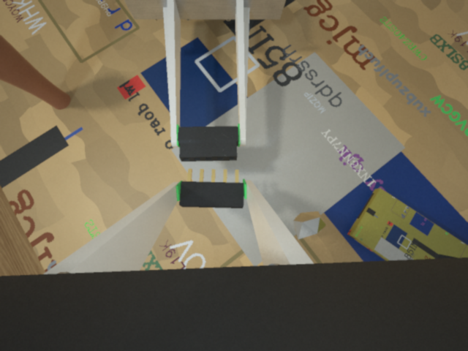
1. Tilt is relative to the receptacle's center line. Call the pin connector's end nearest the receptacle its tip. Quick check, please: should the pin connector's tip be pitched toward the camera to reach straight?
No

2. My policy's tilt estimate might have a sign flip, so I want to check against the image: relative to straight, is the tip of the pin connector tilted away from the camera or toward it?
The tip is tilted toward the camera.

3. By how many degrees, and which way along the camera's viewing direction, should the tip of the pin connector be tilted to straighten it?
4° away from the camera

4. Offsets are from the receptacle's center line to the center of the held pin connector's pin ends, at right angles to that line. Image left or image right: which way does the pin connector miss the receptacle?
Image right

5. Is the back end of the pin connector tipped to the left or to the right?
left

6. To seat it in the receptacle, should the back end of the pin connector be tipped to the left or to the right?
right

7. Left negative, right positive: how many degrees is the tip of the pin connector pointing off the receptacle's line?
3°
